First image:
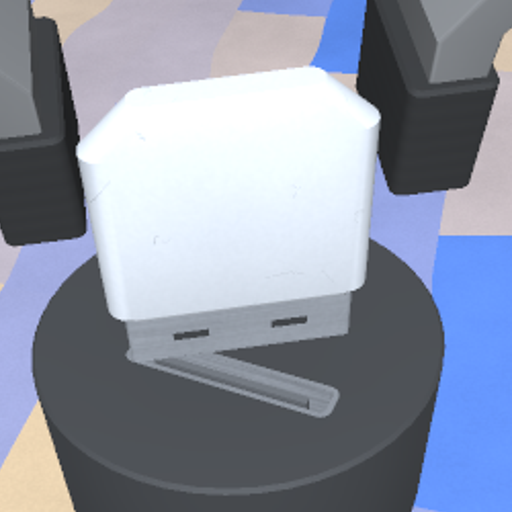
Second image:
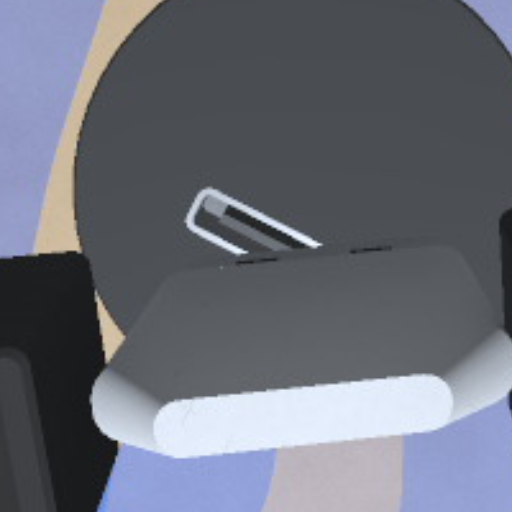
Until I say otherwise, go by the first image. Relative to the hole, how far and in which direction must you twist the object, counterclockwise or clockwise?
Twist it 33° clockwise.

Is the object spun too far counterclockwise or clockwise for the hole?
Counterclockwise

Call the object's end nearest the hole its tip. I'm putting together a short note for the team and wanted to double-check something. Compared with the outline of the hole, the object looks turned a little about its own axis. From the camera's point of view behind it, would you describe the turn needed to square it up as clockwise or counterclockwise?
Clockwise

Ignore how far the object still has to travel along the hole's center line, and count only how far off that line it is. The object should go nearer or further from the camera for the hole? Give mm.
Nearer, 2 mm.

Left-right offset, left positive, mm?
-2 mm

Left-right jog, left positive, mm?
2 mm
